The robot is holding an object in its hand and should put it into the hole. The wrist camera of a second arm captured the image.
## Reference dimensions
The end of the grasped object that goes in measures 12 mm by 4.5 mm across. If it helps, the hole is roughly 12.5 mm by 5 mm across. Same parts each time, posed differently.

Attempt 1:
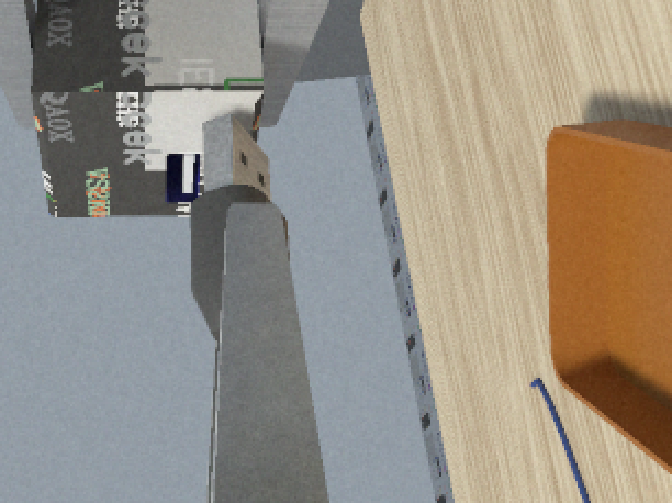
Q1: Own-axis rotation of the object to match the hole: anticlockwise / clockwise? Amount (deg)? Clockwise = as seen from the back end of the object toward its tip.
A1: clockwise, 30 degrees

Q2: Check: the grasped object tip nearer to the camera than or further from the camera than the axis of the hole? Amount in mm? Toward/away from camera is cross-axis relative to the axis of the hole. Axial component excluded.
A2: nearer, 10.2 mm

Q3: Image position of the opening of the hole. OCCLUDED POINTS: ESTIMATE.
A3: [182, 179]

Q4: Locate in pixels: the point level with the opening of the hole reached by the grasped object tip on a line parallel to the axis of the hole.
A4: [235, 134]

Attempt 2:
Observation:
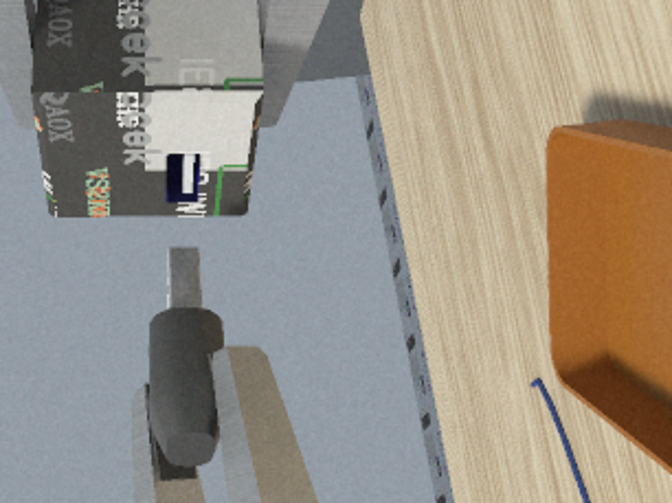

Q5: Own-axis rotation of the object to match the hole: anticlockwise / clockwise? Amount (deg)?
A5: anticlockwise, 1 degree

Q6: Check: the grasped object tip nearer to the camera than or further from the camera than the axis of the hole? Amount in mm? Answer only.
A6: further, 9.7 mm

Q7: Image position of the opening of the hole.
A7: [182, 179]

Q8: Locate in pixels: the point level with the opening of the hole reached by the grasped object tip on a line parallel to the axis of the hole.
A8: [181, 215]

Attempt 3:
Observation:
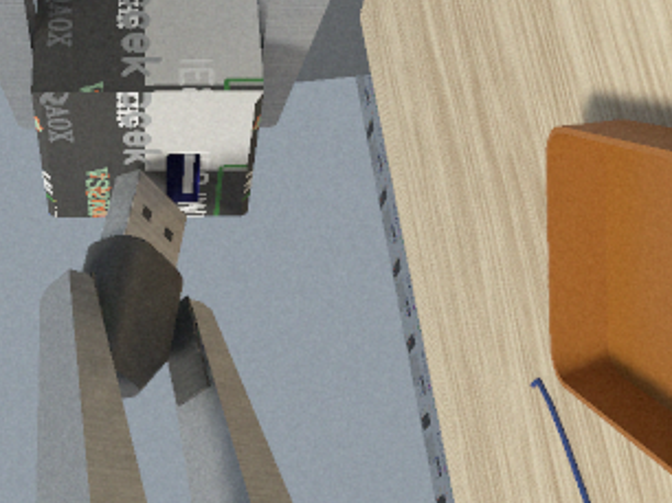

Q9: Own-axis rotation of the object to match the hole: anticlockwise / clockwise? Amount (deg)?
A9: clockwise, 36 degrees

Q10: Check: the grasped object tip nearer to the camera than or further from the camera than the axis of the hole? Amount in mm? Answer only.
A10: nearer, 1.2 mm

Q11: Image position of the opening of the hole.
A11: [182, 179]

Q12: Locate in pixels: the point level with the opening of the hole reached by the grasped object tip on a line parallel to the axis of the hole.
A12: [152, 174]

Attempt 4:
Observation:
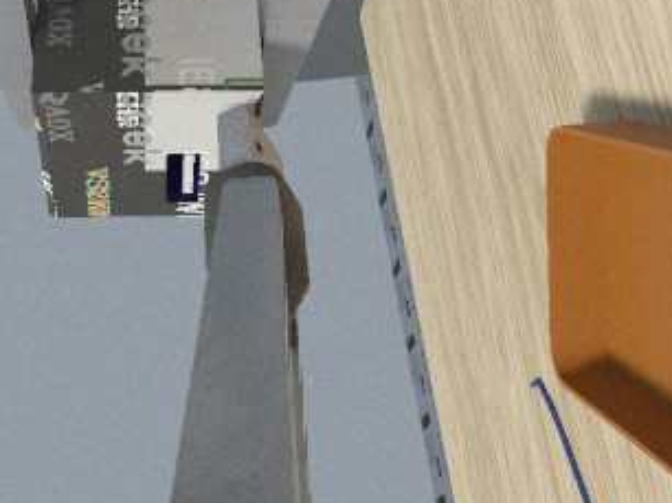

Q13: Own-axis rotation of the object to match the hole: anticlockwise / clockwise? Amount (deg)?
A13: clockwise, 29 degrees

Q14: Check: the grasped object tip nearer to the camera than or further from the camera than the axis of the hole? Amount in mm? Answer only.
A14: nearer, 11.4 mm

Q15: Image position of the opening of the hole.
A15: [182, 179]

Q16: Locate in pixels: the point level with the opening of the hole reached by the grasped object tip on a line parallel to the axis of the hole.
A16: [249, 127]

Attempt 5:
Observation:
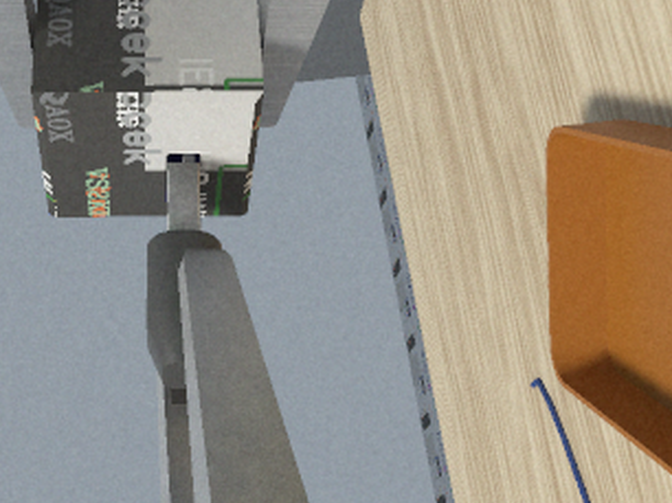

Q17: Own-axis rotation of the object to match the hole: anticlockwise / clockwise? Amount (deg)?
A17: 0 degrees

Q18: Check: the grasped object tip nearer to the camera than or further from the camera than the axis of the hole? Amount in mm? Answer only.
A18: further, 0.2 mm

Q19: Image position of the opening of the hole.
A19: [182, 179]

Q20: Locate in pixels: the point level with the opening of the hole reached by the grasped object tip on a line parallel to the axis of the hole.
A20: [182, 179]

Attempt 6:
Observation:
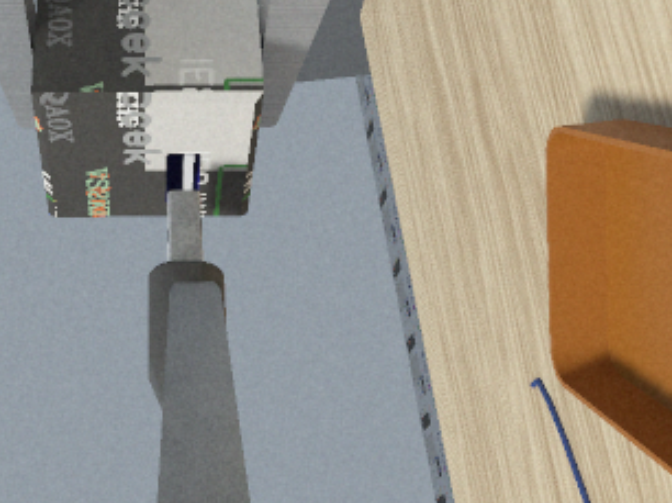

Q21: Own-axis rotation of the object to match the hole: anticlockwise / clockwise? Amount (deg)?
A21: 0 degrees

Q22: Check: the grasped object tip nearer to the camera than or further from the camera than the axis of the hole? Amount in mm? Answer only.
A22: 0.0 mm

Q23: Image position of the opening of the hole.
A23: [182, 179]

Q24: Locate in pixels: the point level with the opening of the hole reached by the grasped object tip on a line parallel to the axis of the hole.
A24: [182, 179]

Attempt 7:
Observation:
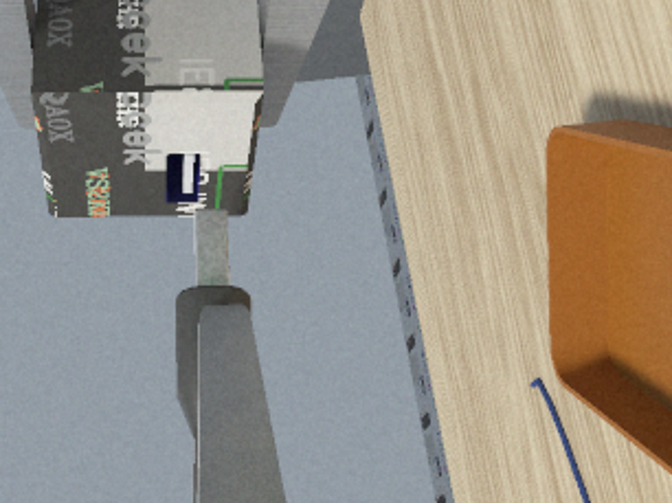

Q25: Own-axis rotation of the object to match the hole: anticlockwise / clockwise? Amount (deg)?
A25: clockwise, 2 degrees

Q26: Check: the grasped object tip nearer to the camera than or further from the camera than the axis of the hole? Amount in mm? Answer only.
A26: further, 1.8 mm

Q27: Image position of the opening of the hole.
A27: [182, 179]

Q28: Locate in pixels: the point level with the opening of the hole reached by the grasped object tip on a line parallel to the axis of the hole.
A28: [208, 185]

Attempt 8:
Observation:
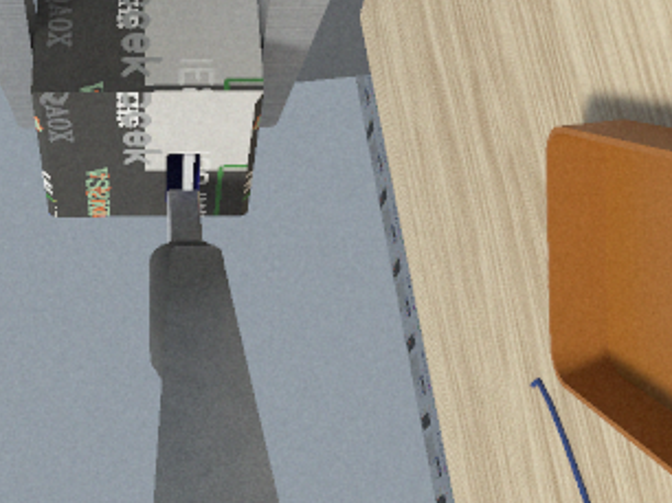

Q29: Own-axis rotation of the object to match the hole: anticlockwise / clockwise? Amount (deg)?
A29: 0 degrees

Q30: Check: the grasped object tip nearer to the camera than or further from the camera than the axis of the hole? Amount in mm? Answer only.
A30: further, 4.4 mm

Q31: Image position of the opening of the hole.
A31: [182, 179]

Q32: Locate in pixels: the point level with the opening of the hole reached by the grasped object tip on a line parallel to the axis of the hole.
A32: [182, 196]
